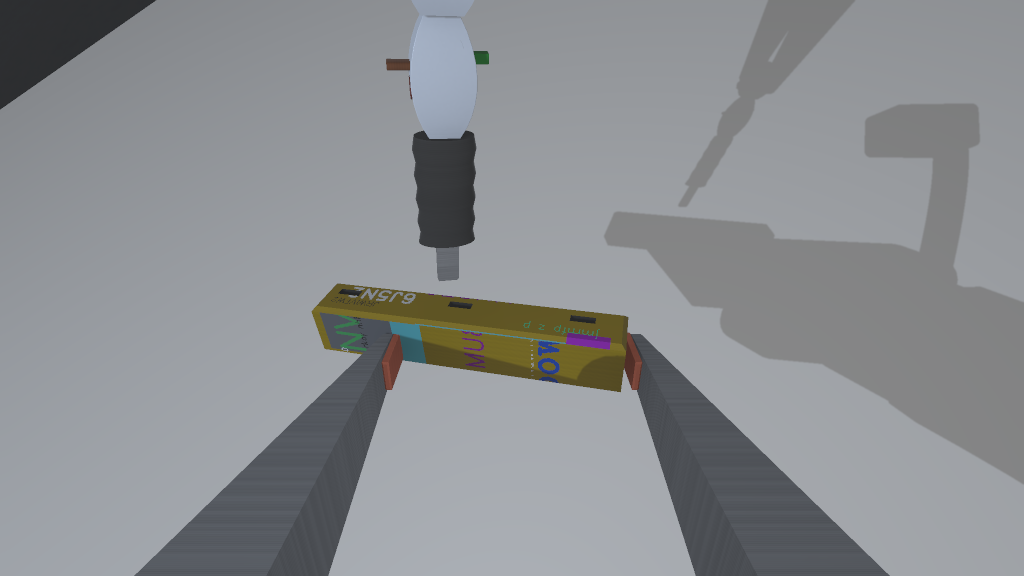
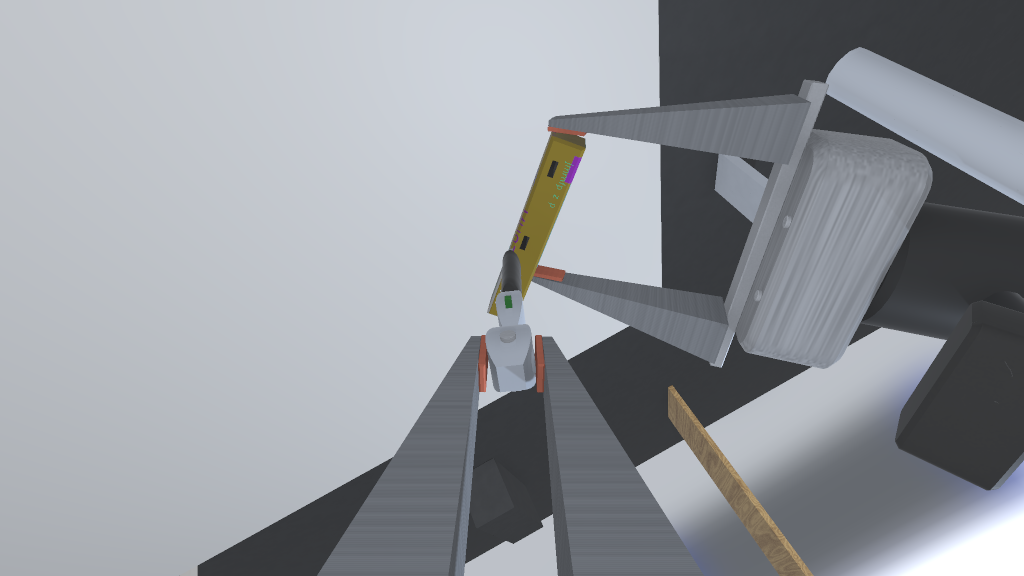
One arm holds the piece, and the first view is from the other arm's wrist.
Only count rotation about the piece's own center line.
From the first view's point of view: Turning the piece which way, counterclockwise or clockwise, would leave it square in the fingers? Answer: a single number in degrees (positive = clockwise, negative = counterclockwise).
7
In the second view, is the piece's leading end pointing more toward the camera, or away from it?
away
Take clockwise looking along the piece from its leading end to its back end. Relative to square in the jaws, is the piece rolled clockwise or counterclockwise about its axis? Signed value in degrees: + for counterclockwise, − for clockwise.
-7
